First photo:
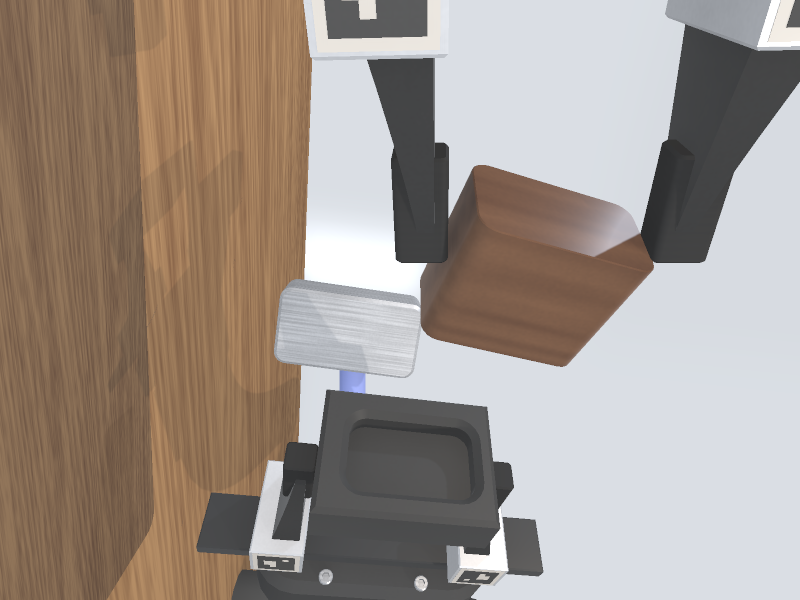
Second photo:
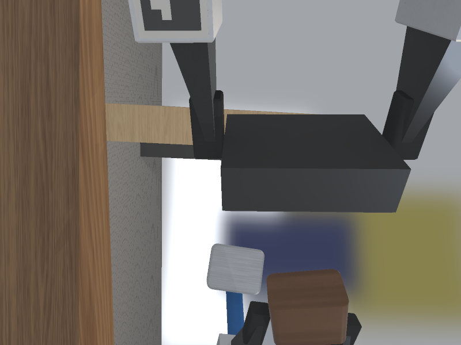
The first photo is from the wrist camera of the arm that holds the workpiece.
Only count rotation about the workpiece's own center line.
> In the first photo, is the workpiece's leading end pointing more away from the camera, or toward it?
Away

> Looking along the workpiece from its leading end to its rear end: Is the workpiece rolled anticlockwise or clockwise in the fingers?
Clockwise
